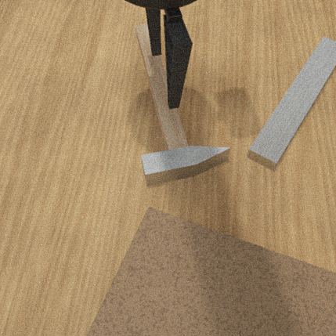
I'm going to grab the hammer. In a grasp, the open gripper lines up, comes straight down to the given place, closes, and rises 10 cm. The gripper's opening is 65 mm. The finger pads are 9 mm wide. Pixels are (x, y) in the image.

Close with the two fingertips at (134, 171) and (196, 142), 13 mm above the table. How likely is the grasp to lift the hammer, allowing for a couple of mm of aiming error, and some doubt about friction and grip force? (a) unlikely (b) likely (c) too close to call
c
